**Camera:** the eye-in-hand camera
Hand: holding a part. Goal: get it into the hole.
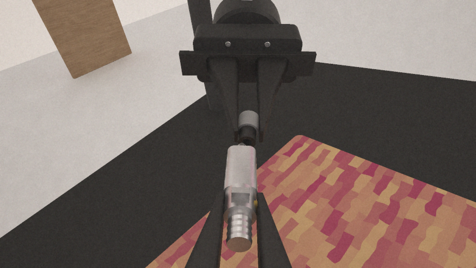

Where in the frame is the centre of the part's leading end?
(241, 144)

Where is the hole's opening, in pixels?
(246, 142)

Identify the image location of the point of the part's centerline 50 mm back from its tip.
(240, 203)

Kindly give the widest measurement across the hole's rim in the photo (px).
10 px

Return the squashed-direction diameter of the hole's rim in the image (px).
7 px

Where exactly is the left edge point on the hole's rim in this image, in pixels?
(241, 142)

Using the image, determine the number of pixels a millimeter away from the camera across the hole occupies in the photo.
1.0

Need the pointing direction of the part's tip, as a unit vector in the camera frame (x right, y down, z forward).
[0.03, -0.54, 0.84]

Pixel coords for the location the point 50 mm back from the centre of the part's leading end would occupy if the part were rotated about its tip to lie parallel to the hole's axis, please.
(234, 215)

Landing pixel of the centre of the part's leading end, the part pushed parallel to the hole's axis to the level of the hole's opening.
(242, 140)

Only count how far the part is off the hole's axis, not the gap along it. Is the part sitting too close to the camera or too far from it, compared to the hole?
Too close

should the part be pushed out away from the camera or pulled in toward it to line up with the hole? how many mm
pushed out away from the camera, 1.9 mm

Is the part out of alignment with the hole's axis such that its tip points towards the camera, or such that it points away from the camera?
away

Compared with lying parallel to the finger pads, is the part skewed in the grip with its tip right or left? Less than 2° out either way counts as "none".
none

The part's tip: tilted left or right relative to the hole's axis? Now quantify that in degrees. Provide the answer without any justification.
left, 3°

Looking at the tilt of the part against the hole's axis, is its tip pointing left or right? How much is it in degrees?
left, 3°

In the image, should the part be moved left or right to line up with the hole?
Right

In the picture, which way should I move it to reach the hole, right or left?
right

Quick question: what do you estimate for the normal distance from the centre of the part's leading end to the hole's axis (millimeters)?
3.6 mm
